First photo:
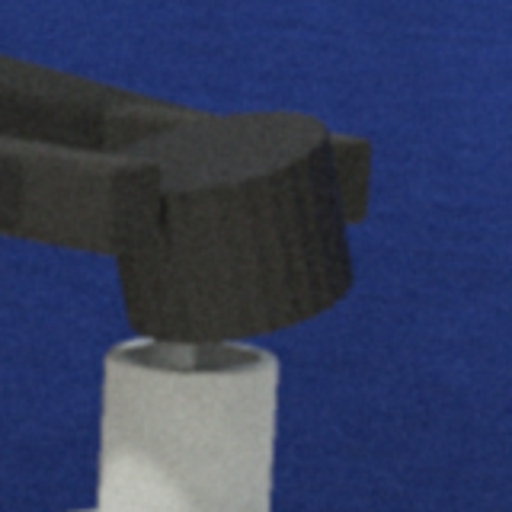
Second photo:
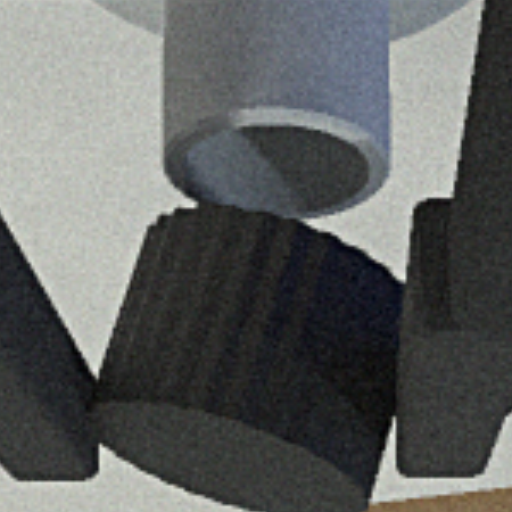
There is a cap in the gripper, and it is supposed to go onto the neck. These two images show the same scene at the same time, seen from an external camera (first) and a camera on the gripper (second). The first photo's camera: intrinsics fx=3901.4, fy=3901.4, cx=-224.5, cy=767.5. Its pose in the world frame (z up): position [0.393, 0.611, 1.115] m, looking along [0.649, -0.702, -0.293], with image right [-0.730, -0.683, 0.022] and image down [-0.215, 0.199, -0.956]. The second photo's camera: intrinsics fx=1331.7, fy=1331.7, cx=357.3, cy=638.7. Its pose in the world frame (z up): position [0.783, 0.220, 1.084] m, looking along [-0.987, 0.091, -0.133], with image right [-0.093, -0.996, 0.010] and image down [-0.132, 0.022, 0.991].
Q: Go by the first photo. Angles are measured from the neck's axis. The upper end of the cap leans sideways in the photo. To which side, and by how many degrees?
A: Left, 13°
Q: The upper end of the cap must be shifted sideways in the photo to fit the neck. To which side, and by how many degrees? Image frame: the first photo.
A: Right, 13°
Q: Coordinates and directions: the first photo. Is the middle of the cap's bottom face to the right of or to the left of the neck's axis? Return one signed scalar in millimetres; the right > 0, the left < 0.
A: 5.5
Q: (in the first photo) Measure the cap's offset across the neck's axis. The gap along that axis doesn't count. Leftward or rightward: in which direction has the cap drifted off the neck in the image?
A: Rightward
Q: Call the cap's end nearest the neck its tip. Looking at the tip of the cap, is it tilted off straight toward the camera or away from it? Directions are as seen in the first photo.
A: Away
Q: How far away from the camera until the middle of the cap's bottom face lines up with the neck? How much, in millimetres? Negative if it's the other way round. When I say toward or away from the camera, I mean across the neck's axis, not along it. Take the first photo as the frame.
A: 4.6
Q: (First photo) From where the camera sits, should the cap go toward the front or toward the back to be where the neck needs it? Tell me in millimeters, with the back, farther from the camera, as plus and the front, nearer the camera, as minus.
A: +4.6 mm
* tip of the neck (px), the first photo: (191, 354)
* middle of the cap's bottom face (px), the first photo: (241, 300)
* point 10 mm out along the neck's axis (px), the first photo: (196, 272)
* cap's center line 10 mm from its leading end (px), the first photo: (225, 220)
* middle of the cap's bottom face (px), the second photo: (283, 285)
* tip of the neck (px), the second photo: (276, 172)
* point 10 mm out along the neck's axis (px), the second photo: (277, 278)
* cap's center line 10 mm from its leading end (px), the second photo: (253, 382)
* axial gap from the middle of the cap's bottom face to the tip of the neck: 7.7 mm
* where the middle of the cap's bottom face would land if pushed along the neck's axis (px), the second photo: (283, 208)
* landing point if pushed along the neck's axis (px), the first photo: (237, 363)
